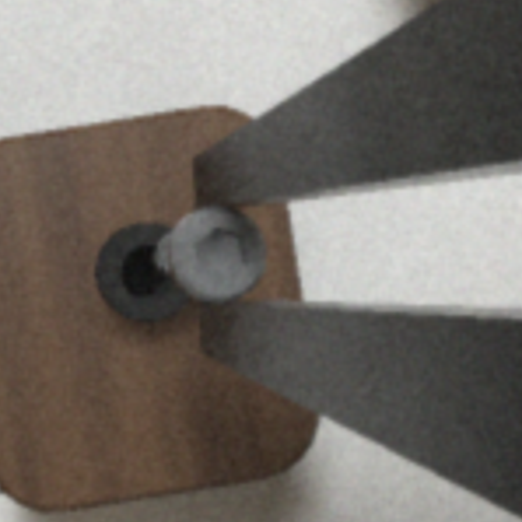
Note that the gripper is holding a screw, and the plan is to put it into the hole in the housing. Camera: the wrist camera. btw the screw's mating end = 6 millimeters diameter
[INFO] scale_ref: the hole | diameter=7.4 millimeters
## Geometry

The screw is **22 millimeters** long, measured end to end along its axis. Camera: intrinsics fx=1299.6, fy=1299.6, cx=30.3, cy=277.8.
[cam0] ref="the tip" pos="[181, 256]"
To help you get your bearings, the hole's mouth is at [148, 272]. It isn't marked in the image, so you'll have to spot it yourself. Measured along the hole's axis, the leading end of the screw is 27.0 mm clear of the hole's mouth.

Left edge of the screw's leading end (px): [155, 256]
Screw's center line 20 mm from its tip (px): [217, 254]
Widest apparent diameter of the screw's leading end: 51 px
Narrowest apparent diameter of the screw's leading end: 51 px
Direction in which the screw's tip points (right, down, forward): [-0.06, -0.01, 1.00]
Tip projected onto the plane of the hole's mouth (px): [155, 257]
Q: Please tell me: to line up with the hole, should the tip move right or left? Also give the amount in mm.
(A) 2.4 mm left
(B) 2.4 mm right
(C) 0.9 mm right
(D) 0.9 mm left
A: D
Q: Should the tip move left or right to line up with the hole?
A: Left
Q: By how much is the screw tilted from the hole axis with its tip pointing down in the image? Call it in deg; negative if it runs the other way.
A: 0
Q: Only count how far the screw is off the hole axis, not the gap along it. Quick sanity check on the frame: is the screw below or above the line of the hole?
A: Above
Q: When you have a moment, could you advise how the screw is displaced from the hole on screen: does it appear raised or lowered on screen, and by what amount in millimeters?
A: Raised, 1.9 mm
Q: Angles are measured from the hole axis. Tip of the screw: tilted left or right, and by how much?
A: Left by 3°
